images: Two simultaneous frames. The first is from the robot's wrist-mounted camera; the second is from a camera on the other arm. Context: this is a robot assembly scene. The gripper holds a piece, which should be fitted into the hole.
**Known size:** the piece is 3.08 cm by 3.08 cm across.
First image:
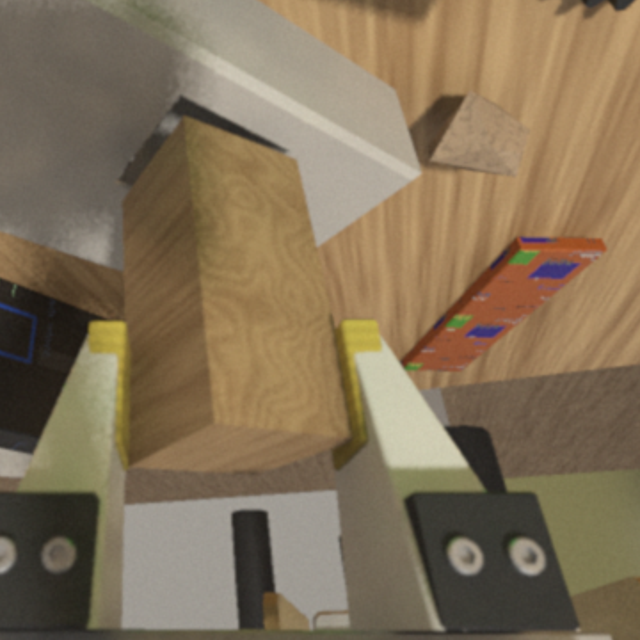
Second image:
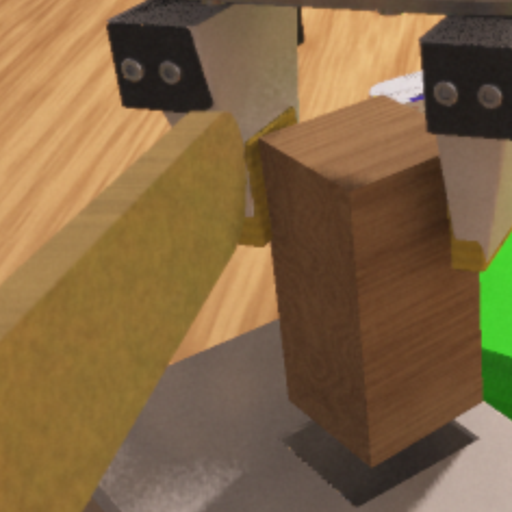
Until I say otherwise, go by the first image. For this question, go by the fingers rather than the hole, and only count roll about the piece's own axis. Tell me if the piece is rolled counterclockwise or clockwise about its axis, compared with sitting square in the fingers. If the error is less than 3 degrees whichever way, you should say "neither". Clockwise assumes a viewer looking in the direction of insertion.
clockwise
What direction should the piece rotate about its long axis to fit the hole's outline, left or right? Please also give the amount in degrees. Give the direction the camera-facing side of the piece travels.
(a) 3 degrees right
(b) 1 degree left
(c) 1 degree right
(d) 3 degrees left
a
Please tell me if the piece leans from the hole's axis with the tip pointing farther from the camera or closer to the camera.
closer
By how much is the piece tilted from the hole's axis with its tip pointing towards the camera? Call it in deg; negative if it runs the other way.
2
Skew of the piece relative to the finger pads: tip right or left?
left
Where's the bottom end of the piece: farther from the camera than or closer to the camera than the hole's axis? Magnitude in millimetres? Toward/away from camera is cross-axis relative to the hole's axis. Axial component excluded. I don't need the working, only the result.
3.4 mm closer
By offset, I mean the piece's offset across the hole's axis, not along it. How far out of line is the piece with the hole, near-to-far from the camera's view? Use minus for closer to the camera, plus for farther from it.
-3.4 mm
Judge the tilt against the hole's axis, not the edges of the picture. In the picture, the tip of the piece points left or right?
left
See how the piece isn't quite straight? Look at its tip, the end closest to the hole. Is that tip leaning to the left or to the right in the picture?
Left
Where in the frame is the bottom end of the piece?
(206, 181)
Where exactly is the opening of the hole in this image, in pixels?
(199, 168)
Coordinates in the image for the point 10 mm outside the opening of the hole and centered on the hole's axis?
(201, 198)
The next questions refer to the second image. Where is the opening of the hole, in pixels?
(377, 437)
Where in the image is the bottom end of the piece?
(385, 401)
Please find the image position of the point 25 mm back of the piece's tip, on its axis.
(379, 308)
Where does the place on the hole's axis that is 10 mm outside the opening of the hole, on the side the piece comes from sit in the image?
(373, 401)
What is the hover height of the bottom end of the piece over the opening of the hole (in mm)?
7.7
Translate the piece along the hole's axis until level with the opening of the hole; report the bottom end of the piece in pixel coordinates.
(388, 429)
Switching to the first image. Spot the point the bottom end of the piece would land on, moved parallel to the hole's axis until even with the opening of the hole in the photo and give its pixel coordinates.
(205, 157)
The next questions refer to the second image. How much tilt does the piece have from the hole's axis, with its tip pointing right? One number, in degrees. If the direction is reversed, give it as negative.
-2
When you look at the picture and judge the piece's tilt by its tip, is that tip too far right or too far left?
The tip is too far left.
